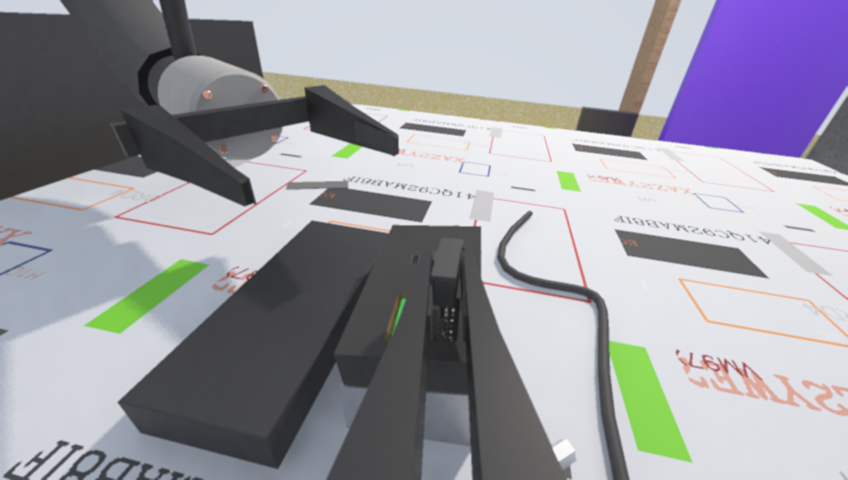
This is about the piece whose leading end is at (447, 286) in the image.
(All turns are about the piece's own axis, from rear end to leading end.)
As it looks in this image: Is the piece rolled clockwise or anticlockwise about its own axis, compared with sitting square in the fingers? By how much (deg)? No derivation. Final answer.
clockwise, 7.5°
